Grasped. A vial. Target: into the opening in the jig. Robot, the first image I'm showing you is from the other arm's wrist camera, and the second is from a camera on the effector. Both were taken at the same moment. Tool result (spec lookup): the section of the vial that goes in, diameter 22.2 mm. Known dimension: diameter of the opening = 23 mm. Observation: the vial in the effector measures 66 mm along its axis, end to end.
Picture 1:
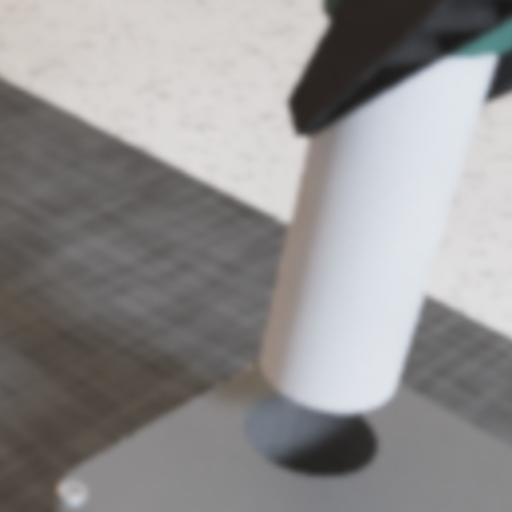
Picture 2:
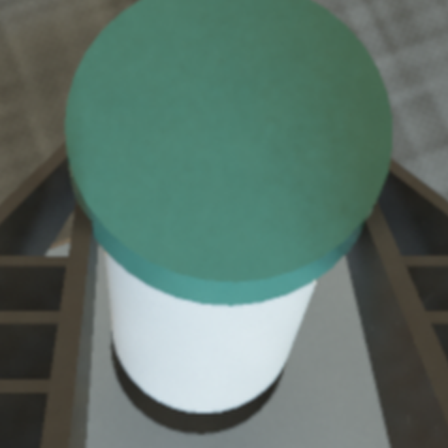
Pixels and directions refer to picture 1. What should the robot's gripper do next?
It's lined up and straight, so slide it straight in.
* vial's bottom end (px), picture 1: (326, 374)
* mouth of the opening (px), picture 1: (310, 433)
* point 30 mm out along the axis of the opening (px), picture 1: (350, 281)
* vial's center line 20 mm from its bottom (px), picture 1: (354, 268)
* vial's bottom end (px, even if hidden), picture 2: (202, 322)
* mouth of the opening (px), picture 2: (198, 345)
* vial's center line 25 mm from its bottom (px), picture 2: (210, 265)
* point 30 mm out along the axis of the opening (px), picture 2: (206, 283)
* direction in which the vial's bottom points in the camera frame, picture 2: [0.00, 0.38, 0.92]
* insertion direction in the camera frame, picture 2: [0.00, 0.38, 0.92]
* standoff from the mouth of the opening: 12.3 mm
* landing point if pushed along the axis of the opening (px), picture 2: (199, 345)
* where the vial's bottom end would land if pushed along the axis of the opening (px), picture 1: (311, 433)

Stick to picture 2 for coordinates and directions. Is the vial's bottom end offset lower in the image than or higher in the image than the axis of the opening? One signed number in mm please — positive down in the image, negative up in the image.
0.0
